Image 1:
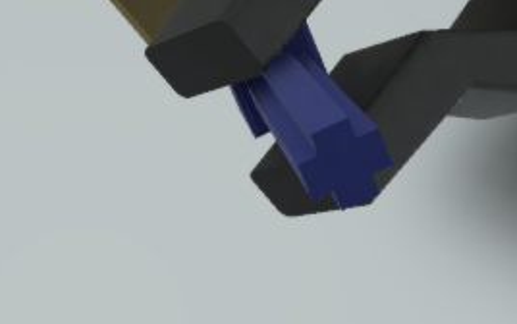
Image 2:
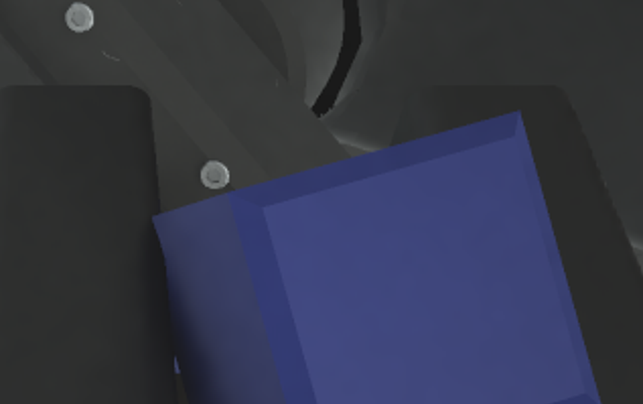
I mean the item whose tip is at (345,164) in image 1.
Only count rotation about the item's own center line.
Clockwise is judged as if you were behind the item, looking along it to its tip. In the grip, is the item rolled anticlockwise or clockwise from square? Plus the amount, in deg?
anticlockwise, 16°
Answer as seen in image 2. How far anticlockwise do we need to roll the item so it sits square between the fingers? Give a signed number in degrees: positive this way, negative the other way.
-16
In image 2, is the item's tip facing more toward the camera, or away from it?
away
